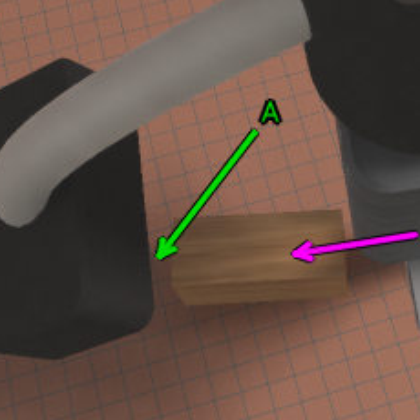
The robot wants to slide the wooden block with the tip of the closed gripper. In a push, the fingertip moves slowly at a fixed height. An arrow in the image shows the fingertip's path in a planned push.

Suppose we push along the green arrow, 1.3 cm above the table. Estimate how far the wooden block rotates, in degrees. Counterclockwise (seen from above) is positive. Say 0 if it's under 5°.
27

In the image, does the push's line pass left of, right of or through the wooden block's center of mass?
Left of it

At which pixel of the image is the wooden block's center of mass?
[262, 258]

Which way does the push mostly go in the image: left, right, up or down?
down

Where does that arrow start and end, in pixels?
From [254, 132] to [159, 255]
